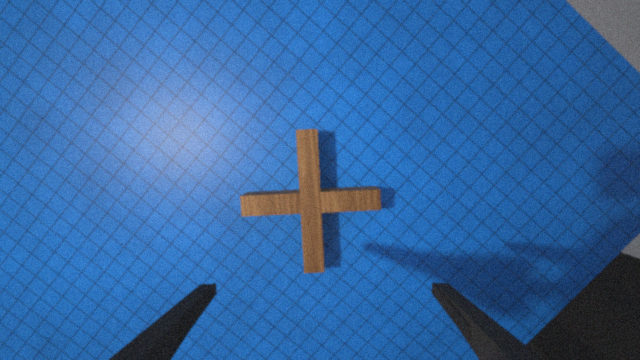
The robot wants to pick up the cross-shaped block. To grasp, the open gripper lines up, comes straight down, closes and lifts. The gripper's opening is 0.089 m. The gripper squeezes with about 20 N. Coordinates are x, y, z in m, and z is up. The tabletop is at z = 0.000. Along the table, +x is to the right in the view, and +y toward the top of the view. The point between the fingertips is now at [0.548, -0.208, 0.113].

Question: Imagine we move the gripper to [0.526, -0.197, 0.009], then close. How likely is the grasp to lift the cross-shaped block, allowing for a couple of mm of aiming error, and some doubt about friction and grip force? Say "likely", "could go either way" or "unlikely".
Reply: could go either way

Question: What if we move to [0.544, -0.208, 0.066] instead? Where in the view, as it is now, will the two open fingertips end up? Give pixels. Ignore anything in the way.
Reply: [239, 249] and [393, 249]
